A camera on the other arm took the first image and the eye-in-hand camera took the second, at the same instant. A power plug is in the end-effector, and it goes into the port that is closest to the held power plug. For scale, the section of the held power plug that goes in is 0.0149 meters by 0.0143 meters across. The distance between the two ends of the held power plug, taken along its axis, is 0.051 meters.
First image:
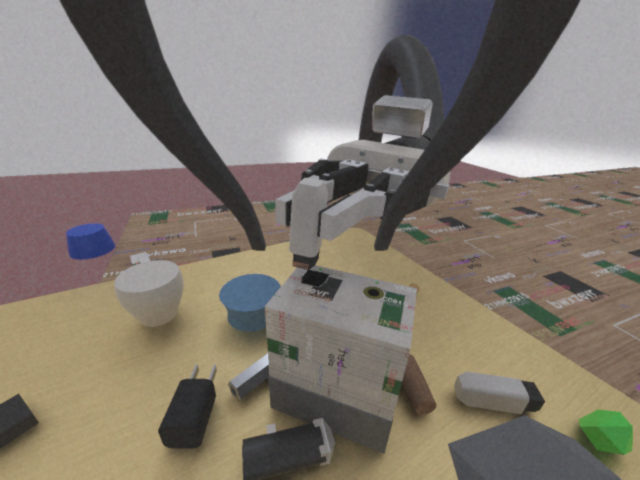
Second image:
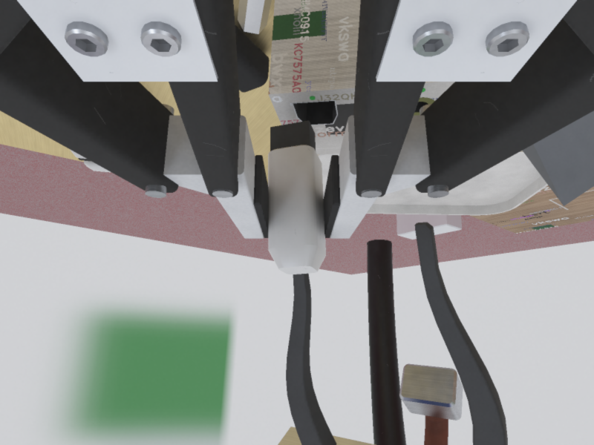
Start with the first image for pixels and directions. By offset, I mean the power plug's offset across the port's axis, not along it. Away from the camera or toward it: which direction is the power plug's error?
Away from the camera.
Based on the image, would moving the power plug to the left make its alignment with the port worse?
Yes
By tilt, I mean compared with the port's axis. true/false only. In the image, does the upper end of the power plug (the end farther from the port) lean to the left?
false
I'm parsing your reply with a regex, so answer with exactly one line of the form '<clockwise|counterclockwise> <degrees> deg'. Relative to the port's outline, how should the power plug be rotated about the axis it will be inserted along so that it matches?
clockwise 5.2 deg
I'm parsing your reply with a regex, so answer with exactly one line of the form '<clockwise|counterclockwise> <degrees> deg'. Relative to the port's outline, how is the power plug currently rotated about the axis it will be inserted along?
counterclockwise 5.2 deg
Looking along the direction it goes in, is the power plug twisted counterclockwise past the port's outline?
Yes.
